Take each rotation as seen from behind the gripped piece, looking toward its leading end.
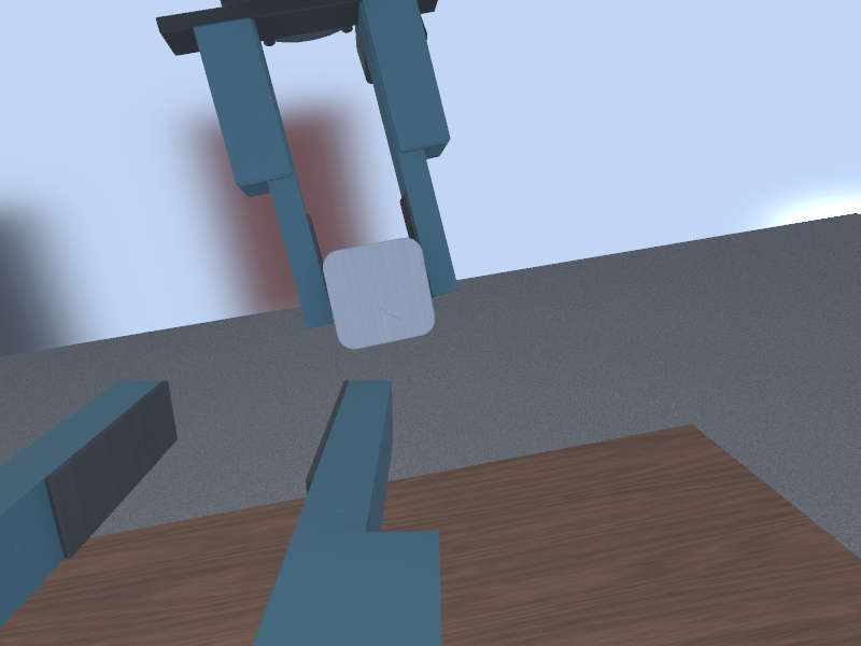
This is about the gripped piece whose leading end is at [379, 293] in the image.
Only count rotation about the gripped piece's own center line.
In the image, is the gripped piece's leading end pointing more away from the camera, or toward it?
toward
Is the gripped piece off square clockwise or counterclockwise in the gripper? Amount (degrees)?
3 deg counterclockwise
